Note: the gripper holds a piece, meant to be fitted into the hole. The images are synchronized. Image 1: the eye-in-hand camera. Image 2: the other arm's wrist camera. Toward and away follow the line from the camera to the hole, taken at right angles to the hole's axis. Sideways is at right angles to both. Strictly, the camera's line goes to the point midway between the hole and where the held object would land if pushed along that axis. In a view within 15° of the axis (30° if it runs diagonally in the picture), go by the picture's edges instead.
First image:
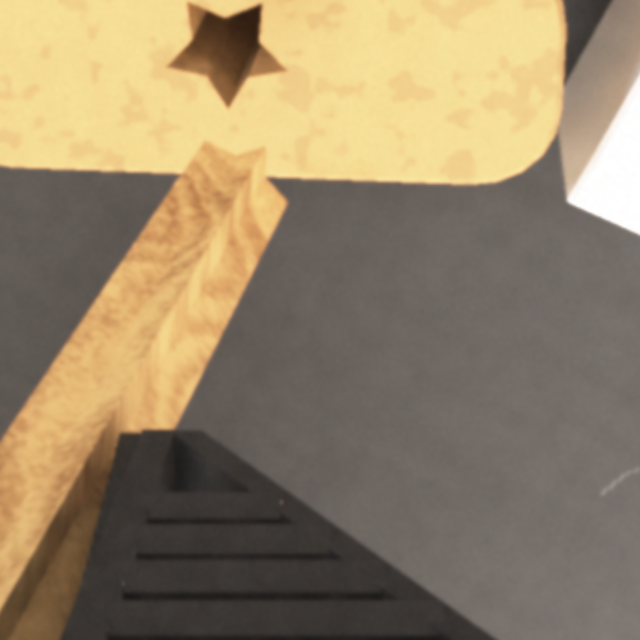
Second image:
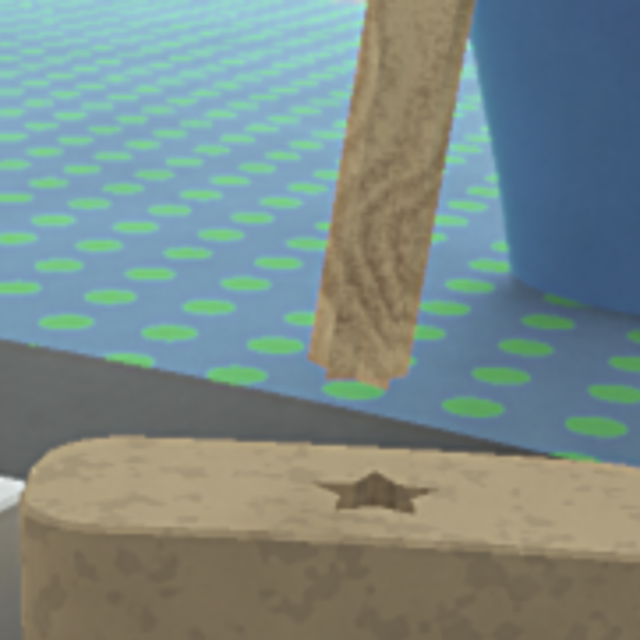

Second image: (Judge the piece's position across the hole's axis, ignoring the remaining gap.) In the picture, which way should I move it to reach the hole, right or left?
right

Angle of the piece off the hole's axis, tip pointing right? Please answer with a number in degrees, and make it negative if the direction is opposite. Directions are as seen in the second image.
-6

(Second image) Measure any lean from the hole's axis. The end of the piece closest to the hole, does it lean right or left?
It leans left.

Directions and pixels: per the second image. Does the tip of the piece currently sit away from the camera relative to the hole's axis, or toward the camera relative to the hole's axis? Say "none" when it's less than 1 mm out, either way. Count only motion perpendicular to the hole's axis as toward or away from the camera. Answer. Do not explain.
away

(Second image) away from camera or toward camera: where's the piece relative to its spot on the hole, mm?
away from camera, 9 mm

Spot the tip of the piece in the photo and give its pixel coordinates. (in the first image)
(237,182)

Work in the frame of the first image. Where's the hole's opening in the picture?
(226,50)

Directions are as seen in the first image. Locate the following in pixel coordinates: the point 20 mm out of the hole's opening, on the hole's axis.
(181,150)

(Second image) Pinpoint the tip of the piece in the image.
(357,372)

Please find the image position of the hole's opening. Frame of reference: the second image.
(375,493)

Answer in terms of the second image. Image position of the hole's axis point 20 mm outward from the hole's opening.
(388,273)

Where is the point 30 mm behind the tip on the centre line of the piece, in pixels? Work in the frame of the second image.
(412,50)

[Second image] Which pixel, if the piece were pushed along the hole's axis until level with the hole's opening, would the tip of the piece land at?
(352,459)

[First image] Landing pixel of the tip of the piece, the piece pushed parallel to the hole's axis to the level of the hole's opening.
(251,139)

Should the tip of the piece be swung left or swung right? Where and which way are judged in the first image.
It should be swung left.
